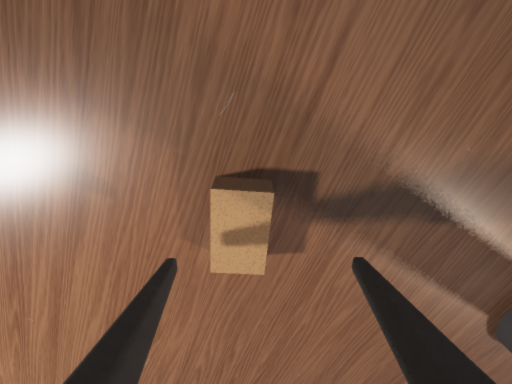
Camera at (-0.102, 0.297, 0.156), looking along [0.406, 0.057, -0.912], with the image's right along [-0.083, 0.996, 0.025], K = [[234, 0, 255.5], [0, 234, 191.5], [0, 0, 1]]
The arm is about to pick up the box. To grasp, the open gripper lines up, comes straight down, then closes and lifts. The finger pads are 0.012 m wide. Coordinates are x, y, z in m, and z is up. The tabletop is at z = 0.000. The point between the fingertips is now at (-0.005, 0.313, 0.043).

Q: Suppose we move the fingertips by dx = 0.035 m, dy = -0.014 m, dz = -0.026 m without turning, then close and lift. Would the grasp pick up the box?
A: No.

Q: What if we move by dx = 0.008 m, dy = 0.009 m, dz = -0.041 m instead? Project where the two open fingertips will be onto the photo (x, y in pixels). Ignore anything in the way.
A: (204, 236) and (340, 235)

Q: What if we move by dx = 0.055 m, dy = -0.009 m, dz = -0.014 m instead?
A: (173, 307) and (315, 306)

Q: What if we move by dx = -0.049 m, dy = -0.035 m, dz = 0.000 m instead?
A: (102, 185) and (310, 186)

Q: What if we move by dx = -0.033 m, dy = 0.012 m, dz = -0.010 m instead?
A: (199, 208) and (378, 208)
